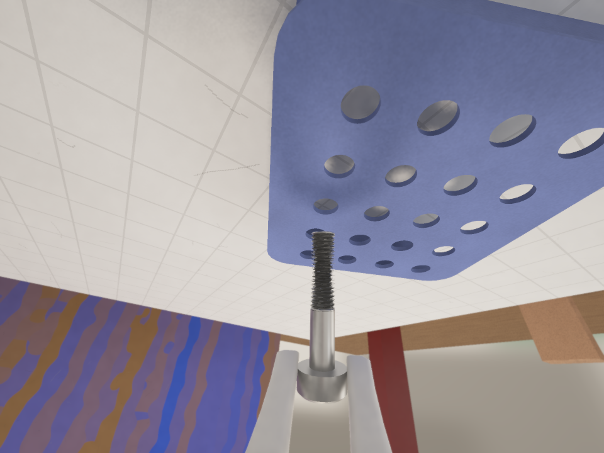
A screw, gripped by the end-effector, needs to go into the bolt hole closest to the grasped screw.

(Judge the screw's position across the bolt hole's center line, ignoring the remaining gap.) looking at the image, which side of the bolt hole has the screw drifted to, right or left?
left
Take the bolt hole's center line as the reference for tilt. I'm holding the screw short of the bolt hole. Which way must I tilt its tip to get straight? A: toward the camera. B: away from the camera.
B
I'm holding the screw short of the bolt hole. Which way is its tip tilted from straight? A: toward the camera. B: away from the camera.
A
